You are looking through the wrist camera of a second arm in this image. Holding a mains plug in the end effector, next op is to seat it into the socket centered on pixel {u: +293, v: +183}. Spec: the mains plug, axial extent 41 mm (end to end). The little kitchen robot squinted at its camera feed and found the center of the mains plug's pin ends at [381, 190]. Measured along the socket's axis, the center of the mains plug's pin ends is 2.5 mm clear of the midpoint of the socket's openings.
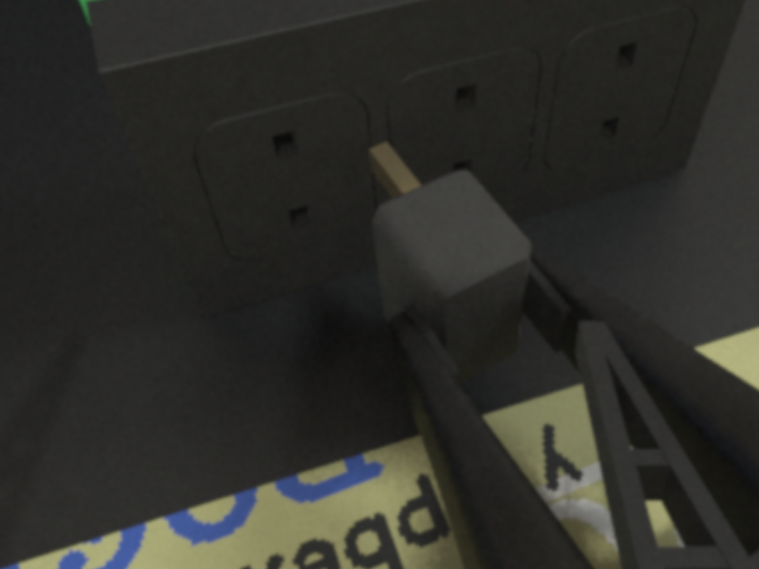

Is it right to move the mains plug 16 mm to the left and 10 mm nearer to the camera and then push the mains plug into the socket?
Not yet. Swing the mains plug's back end 9.3 degrees to the left, pivoting on its leading end. Then make that move, and guide it straight in.

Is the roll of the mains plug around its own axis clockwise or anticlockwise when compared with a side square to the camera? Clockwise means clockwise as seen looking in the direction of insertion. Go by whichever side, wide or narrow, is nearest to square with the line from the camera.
clockwise

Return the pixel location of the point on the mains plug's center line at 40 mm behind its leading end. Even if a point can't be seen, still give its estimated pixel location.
[481, 324]

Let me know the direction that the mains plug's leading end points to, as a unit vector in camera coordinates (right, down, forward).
[-0.52, -0.66, 0.55]

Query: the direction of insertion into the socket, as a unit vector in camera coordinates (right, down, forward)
[-0.37, -0.72, 0.59]

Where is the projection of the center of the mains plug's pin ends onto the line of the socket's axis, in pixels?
[297, 192]

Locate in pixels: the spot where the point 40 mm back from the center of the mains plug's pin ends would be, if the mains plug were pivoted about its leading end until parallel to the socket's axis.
[451, 338]

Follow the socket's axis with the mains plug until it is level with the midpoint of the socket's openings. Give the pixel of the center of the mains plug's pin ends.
[378, 182]

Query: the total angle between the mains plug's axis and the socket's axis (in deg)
9.3 degrees
